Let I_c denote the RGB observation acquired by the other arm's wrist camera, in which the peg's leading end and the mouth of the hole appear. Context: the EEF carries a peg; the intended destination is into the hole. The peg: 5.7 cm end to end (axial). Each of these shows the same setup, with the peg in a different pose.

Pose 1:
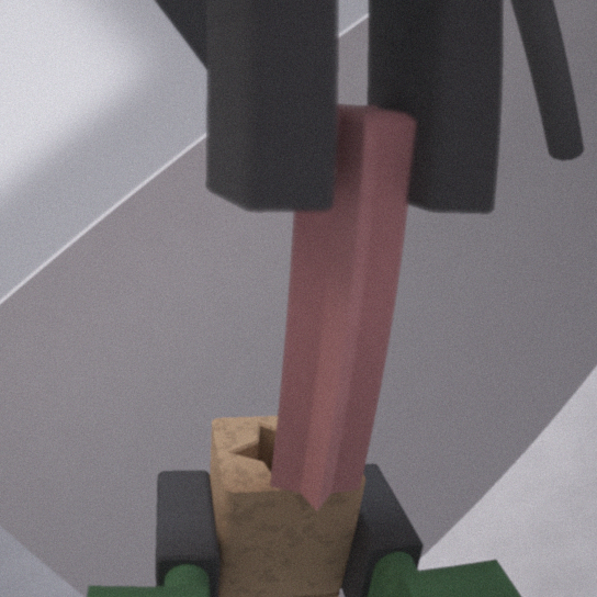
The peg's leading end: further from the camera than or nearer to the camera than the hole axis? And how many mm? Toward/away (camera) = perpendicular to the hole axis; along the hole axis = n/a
Nearer, 10.2 mm

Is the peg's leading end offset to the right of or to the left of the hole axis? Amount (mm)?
Right, 5.5 mm
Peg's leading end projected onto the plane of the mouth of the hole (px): (312, 488)

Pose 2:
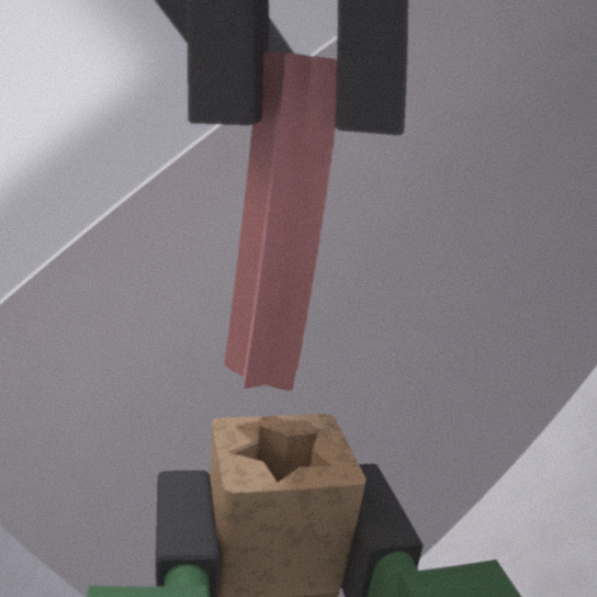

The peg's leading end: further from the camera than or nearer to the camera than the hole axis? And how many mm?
Further, 10.8 mm

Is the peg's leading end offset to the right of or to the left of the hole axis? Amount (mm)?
Left, 5.1 mm
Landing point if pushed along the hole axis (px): (259, 415)

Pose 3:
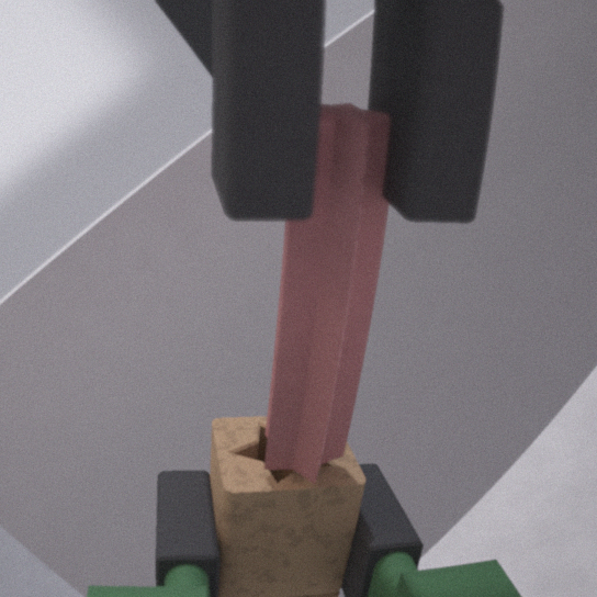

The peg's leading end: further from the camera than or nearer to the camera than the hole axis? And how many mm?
Nearer, 3.5 mm

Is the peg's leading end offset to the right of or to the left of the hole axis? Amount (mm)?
Right, 2.7 mm
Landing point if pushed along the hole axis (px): (298, 462)

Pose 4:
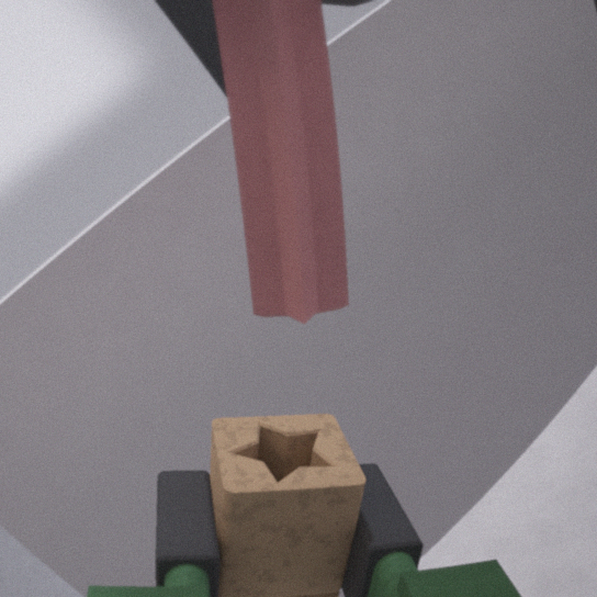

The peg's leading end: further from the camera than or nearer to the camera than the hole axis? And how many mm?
Nearer, 3.4 mm

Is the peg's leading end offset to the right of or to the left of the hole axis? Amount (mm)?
Right, 0.3 mm
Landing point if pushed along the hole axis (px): (285, 460)

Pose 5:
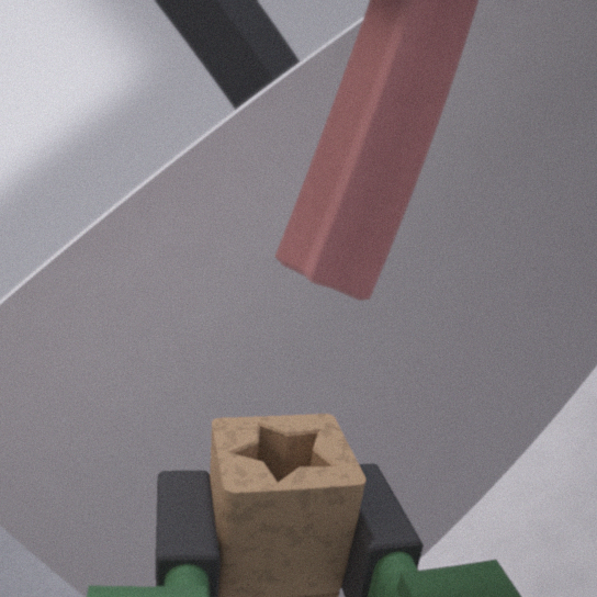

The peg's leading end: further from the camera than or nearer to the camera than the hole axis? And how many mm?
Nearer, 10.5 mm

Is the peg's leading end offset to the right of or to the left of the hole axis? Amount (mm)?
Right, 3.4 mm
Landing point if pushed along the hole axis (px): (300, 487)

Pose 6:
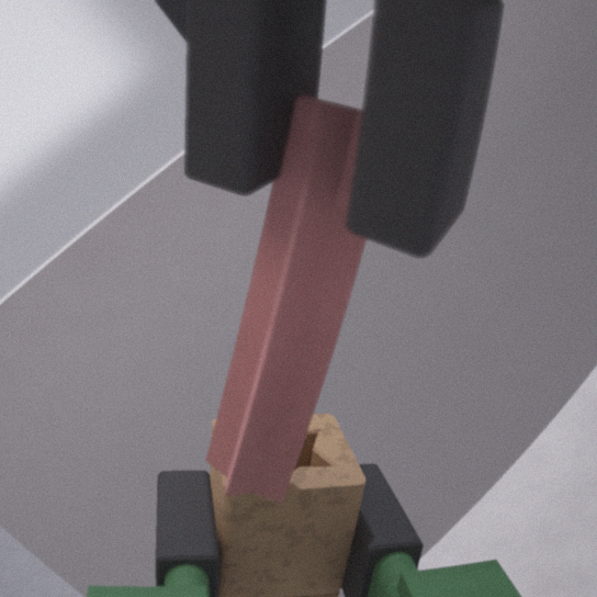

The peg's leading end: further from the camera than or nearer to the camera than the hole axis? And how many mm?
Nearer, 12.2 mm

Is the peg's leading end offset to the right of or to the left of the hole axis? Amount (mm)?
Left, 5.3 mm
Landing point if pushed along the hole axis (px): (248, 489)

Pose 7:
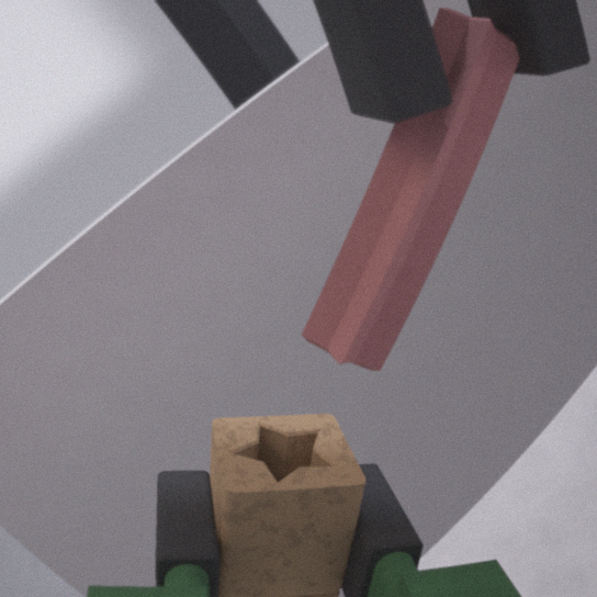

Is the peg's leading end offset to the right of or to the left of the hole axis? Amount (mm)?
Right, 7.2 mm
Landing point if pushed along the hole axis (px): (326, 448)
